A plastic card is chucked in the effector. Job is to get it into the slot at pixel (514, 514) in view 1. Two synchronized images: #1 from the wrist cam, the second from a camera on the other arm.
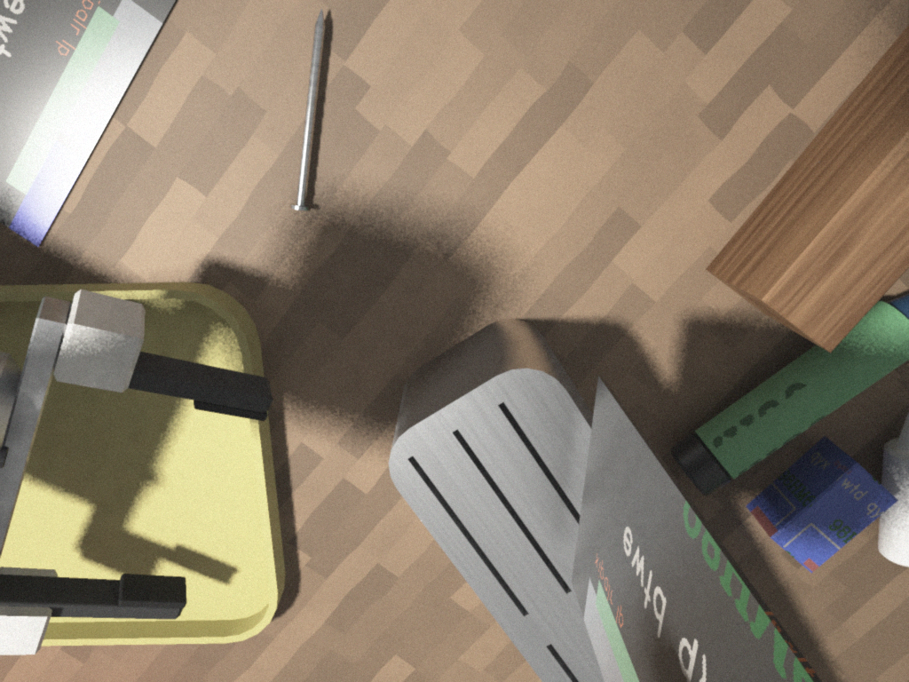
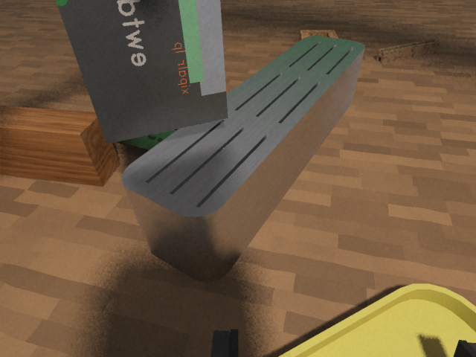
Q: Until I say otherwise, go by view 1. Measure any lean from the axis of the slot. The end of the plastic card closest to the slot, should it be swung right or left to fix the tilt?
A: It should be swung right.

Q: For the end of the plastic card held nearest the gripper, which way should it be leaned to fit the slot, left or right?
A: left

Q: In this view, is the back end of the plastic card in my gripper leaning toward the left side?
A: No

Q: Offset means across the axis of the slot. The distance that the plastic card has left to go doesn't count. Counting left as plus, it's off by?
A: -19 mm

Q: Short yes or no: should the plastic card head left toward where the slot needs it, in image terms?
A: Yes

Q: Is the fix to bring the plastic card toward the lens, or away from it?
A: Away from the lens, 9 mm.

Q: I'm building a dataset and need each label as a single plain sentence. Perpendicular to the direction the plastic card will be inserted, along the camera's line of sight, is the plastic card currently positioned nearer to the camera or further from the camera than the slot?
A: It is positioned nearer to the camera.

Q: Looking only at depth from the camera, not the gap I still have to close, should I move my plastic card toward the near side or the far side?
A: Toward the far side.

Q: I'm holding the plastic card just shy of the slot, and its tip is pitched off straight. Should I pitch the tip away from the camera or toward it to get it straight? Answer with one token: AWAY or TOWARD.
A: AWAY

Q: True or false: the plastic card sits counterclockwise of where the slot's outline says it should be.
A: False.

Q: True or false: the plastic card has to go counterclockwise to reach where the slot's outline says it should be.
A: True.
